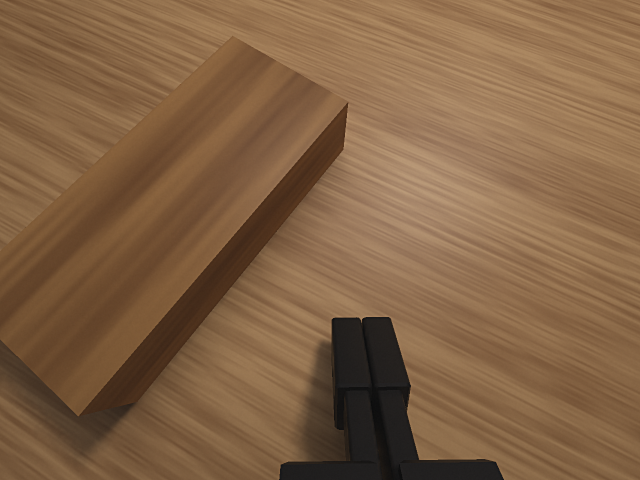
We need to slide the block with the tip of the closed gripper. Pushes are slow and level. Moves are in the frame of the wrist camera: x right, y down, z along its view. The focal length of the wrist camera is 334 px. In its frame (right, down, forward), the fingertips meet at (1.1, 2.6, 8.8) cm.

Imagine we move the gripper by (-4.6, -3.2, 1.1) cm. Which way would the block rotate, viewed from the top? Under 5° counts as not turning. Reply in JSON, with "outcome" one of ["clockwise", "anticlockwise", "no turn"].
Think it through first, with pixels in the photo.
The push goes from (360, 337) to (200, 218).
In the photo, it goes mostly left.
The center of mass is at (188, 207). Projected to the push's height, it's at (196, 216).
The push's line passes through the center of mass.
Pushing left, through the center of mass, slides it with almost no turn.
Answer: {"outcome": "no turn"}

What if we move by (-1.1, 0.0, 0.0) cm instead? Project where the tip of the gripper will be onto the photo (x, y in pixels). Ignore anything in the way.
(317, 337)

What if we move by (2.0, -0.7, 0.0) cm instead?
(437, 311)
